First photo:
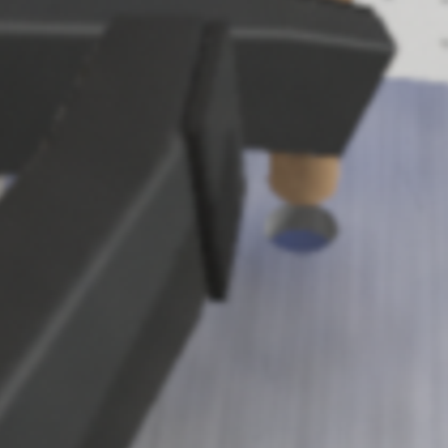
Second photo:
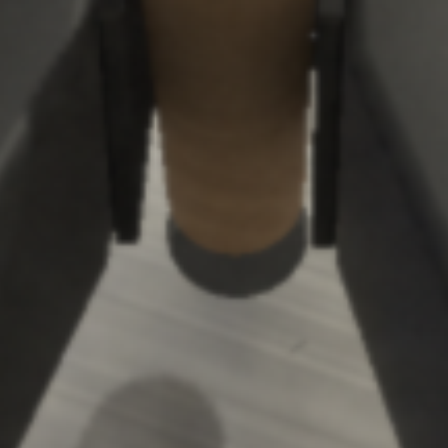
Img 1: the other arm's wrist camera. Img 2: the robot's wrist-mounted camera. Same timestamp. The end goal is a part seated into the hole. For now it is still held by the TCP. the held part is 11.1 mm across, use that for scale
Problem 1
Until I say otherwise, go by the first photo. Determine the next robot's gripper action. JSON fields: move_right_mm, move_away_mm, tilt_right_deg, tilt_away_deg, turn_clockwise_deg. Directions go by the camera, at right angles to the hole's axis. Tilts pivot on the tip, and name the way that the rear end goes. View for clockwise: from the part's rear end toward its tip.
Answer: {"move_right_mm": 0.3, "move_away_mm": 0.1, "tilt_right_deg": 0, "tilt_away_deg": 0, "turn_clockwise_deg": 0}

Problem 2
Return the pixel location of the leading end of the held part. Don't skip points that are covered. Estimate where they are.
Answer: (302, 181)

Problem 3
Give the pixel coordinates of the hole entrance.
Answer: (301, 227)

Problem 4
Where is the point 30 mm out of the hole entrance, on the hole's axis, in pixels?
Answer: (311, 81)

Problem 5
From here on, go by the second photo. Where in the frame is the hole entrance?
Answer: (237, 229)

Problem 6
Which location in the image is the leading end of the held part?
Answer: (235, 188)

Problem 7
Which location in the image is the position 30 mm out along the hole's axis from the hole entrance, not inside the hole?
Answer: (231, 74)

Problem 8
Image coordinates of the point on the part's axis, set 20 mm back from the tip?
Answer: (232, 80)

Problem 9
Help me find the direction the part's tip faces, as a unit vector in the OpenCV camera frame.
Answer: [-0.01, 0.49, 0.87]

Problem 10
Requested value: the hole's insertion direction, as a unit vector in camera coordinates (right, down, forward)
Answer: [-0.01, 0.49, 0.87]

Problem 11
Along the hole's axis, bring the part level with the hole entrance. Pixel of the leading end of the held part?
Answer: (237, 233)

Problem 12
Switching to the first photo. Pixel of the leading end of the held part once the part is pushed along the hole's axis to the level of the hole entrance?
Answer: (299, 227)
